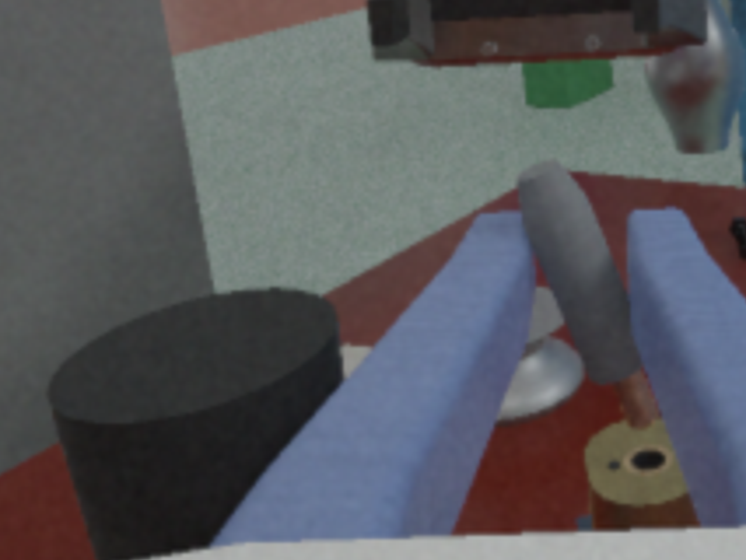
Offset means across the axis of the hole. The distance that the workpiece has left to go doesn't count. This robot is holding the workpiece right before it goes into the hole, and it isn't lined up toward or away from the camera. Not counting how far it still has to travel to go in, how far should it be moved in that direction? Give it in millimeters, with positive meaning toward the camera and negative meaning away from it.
-2.0 mm
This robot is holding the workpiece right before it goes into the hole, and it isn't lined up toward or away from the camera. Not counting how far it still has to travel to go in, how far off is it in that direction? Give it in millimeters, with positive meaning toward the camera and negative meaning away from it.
+2.0 mm
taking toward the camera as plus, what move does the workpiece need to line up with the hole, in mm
-2.0 mm
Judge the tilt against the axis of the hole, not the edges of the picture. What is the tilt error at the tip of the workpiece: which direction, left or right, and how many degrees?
Right, 16°
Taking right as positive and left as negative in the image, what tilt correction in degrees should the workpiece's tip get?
-16°
